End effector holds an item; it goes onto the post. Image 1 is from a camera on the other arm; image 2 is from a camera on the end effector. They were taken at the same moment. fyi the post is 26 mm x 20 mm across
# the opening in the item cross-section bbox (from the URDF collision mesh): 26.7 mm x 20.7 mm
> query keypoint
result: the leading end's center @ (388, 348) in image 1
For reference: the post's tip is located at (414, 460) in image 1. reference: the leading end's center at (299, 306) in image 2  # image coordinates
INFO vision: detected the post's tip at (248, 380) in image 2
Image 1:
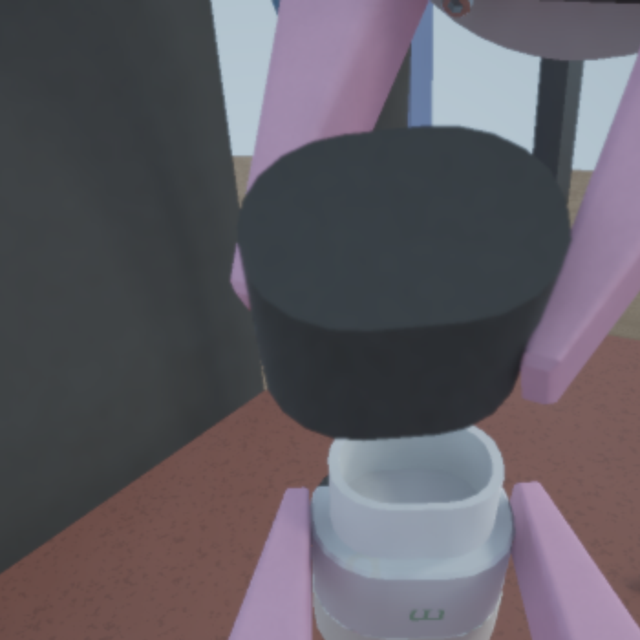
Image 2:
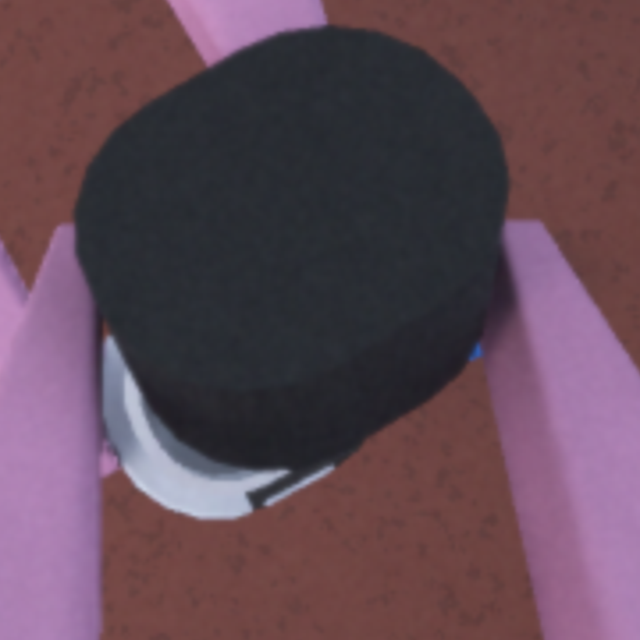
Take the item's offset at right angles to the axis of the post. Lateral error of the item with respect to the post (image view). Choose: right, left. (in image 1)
Left
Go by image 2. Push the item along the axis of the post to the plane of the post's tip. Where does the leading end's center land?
(270, 319)
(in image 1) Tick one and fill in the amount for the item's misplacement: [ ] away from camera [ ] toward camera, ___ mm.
Toward camera, 5.1 mm
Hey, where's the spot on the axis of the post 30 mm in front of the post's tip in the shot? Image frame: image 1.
(429, 285)
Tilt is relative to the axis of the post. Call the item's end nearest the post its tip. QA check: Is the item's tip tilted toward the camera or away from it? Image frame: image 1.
The tip is tilted 20.4° away from the camera.
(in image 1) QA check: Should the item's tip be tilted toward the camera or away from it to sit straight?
The tip should be tilted 20.4° toward the camera.
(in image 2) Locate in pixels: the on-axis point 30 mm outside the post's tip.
(281, 379)
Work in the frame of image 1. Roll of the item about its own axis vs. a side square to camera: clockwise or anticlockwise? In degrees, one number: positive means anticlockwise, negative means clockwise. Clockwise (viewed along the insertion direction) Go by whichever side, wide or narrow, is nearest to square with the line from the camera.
+10.6
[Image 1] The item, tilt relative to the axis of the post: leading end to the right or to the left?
left
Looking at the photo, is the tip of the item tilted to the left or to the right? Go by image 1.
To the left.
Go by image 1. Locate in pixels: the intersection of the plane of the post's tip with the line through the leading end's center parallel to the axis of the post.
(382, 482)
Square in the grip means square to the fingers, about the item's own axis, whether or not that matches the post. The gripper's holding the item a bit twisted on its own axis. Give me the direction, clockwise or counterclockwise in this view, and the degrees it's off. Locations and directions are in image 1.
Counterclockwise, 29.8°
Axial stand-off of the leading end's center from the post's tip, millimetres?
23.9 mm
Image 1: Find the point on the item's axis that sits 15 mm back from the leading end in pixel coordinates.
(395, 266)
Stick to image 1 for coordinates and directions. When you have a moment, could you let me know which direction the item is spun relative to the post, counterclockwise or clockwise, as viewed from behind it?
Counterclockwise
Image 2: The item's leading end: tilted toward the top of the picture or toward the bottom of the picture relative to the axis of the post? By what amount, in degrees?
18.3° down
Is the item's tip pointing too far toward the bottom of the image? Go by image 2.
Yes
